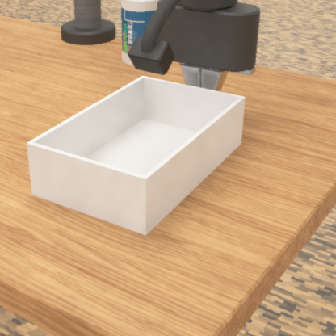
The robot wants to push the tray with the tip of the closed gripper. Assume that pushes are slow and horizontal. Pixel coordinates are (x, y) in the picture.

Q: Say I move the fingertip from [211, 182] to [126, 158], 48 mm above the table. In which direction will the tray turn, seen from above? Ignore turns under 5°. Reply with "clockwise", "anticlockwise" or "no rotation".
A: clockwise
